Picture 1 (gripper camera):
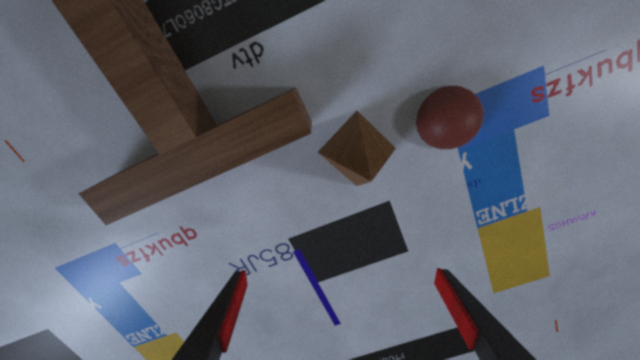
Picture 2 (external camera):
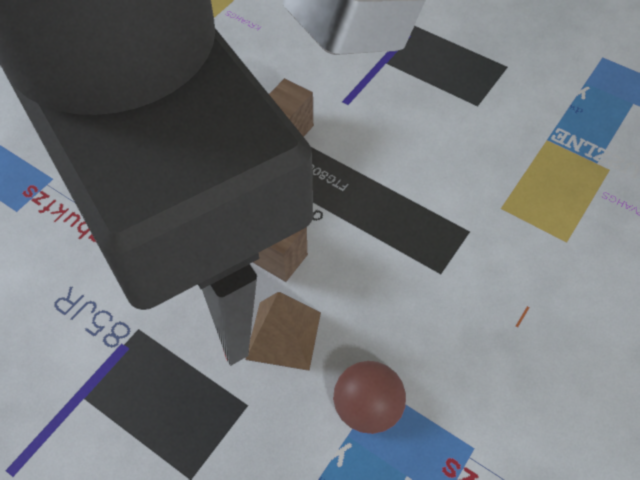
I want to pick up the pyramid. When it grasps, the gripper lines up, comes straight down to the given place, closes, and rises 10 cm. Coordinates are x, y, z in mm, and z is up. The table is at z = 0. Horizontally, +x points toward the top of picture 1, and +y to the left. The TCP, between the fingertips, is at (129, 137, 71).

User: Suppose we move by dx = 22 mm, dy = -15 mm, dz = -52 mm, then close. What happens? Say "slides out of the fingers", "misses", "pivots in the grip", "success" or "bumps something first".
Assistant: slides out of the fingers

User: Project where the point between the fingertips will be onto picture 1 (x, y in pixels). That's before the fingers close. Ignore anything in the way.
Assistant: (361, 181)

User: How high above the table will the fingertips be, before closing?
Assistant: 19 mm
